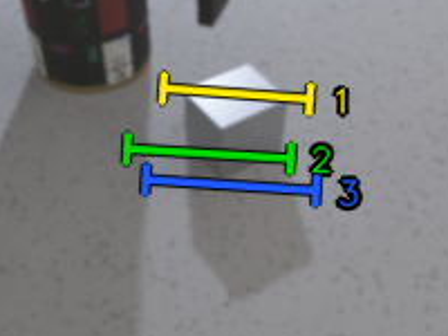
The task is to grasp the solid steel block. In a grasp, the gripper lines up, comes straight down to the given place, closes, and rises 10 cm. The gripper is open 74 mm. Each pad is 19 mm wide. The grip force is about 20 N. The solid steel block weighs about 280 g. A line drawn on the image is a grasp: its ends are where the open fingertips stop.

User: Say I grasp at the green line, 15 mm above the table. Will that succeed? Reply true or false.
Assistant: false
